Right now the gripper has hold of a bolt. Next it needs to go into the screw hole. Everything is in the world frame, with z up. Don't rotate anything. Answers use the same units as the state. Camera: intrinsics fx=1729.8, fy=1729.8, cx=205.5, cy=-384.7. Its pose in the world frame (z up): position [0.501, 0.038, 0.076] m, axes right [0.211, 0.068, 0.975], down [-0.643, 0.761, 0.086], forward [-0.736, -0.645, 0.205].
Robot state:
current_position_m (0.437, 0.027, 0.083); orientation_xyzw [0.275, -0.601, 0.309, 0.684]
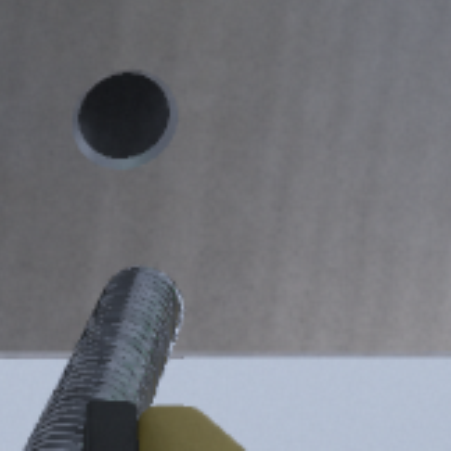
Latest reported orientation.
[0.275, -0.601, 0.309, 0.684]
